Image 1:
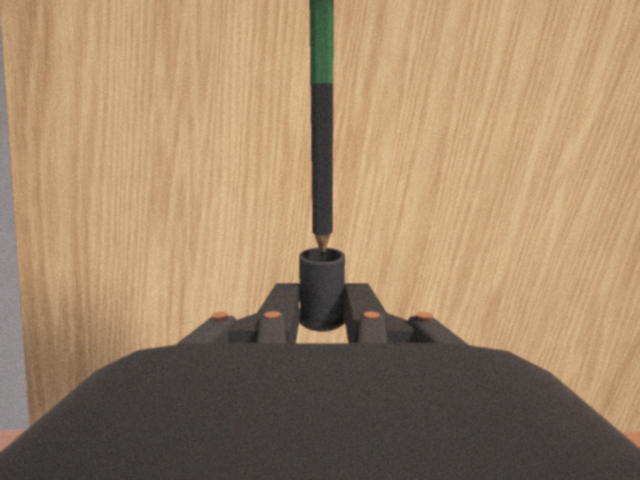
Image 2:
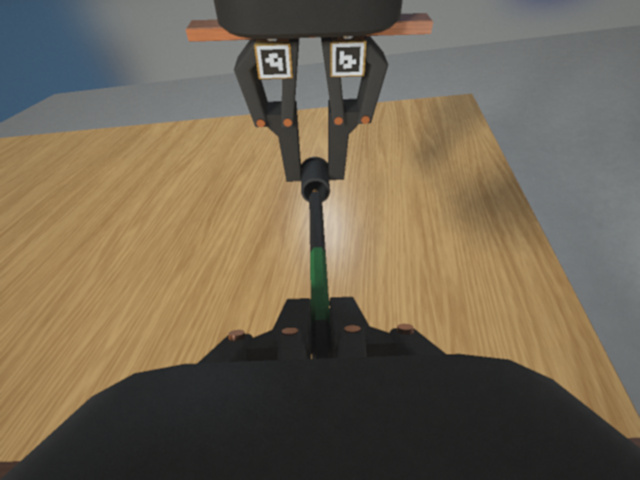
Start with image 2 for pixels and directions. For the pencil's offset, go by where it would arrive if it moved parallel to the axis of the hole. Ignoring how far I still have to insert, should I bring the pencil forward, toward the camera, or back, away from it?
I should bring it back.
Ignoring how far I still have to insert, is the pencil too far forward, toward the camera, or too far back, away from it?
It's too far forward.
